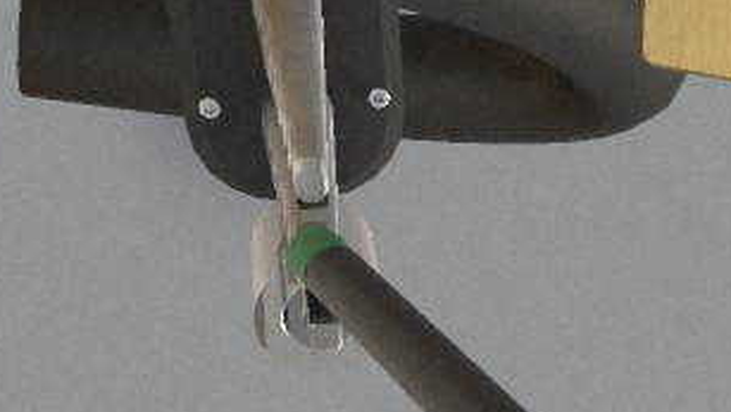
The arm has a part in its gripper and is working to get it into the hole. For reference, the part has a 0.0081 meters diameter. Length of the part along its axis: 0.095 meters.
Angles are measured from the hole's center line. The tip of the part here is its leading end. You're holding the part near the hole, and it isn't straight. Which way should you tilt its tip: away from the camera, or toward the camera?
toward
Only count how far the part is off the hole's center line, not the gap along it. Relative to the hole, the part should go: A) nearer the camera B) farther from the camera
B
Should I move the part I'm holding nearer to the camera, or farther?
I should move it farther.
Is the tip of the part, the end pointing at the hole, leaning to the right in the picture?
No
